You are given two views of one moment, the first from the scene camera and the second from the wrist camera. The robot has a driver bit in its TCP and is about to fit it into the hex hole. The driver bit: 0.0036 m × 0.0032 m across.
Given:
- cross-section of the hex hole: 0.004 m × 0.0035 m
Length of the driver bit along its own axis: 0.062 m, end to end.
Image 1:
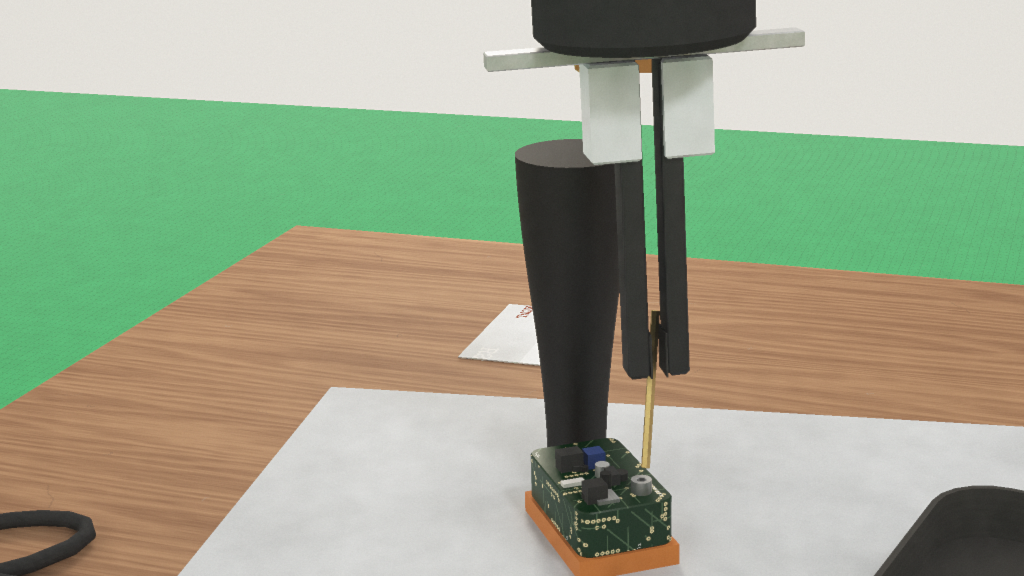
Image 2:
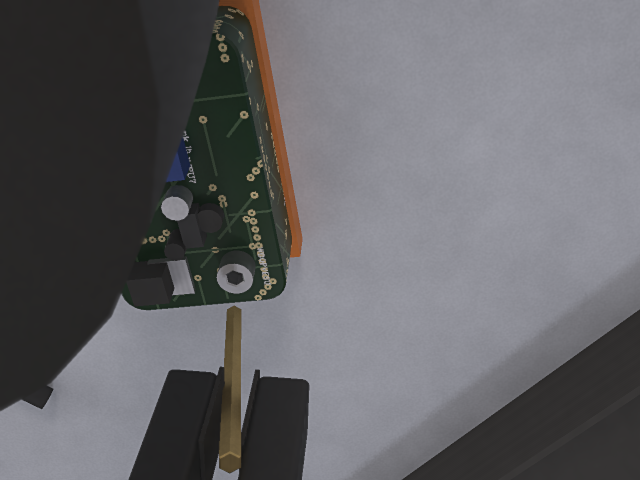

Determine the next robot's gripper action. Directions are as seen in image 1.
Tilt the driver bit's tail end 3.6 deg left and 18.5 deg to the near side, pivoting on its leading end. Twist it 10.3 deg counterclockwise, as seen from its tail end. Move the driver bit 1.6 mm left and 4.1 mm to the far side. Then slide it straight in.
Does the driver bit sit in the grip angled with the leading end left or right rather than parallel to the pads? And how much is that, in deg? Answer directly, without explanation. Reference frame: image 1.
Left, 8.9 deg
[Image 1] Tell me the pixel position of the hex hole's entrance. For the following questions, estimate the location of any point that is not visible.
(641, 479)
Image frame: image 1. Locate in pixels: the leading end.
(645, 467)
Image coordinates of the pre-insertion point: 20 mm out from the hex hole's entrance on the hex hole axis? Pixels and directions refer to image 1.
(641, 432)
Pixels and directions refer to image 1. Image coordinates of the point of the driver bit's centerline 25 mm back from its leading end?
(649, 404)
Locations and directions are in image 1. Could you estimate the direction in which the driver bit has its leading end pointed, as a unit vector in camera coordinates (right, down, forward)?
[-0.06, 1.00, 0.01]
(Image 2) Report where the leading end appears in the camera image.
(234, 312)
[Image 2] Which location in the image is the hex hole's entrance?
(234, 278)
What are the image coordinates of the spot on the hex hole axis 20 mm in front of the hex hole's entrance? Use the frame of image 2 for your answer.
(221, 335)
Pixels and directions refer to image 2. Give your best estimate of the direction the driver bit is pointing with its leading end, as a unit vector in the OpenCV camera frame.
[-0.09, -0.26, 0.96]
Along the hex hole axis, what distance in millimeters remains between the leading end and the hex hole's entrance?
6.8 mm
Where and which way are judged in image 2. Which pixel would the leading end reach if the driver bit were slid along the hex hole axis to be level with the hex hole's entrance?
(238, 294)
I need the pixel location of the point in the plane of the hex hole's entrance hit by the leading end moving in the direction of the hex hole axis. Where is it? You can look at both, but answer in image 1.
(645, 483)
